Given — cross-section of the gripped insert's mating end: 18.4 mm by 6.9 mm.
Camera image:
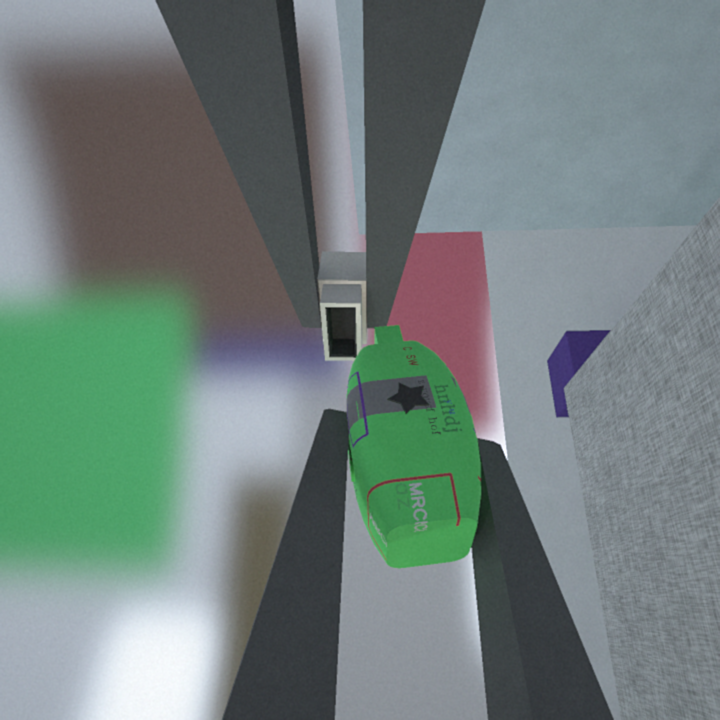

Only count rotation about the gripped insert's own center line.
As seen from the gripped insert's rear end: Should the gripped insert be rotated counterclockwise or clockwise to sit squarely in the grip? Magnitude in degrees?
17 degrees clockwise
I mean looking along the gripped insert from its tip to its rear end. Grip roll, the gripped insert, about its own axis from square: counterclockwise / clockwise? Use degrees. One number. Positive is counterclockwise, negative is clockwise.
-17
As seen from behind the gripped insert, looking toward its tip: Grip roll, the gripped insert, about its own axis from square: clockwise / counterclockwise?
counterclockwise
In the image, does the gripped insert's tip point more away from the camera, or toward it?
away
